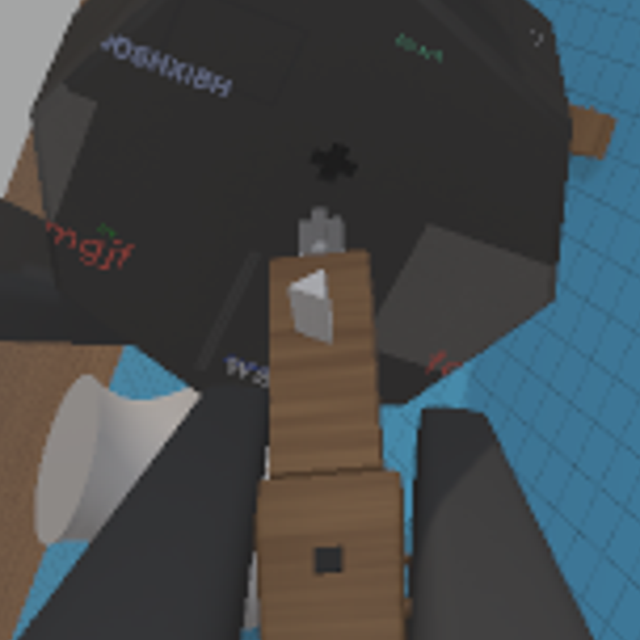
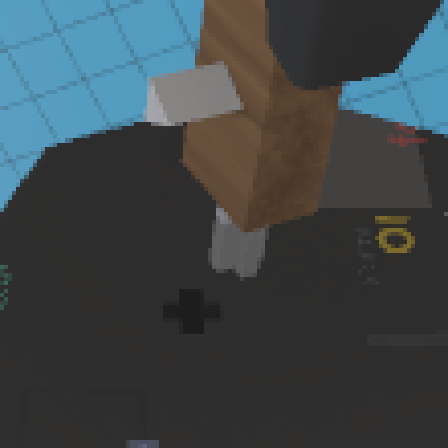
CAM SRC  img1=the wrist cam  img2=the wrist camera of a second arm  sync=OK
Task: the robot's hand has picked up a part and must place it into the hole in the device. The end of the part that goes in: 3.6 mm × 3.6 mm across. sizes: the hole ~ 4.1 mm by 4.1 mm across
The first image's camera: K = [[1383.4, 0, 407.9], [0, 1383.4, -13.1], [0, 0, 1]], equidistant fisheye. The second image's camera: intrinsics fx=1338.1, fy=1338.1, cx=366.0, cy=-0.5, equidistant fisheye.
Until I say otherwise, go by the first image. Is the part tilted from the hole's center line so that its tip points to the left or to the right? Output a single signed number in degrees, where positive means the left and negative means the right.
+4
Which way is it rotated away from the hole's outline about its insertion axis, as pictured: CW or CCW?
CCW
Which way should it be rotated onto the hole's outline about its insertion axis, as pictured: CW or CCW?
CW
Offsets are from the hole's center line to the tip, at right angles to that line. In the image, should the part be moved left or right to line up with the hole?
Right
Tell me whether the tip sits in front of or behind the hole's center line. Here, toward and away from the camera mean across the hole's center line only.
Behind
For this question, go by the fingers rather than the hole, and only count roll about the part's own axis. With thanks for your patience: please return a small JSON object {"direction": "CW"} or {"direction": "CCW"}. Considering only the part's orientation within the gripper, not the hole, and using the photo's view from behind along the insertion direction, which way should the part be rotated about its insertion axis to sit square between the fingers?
{"direction": "CW"}
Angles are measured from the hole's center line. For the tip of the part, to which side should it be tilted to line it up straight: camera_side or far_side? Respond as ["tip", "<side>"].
["tip", "far_side"]
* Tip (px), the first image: (321, 223)
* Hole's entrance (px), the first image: (333, 163)
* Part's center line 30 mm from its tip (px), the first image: (329, 513)
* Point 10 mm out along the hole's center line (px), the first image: (328, 231)
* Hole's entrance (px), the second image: (191, 311)
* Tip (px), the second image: (235, 260)
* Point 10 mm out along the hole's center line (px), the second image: (194, 213)
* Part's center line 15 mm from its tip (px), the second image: (266, 79)
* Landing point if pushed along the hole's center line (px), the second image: (232, 308)
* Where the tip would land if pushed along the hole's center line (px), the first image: (324, 189)
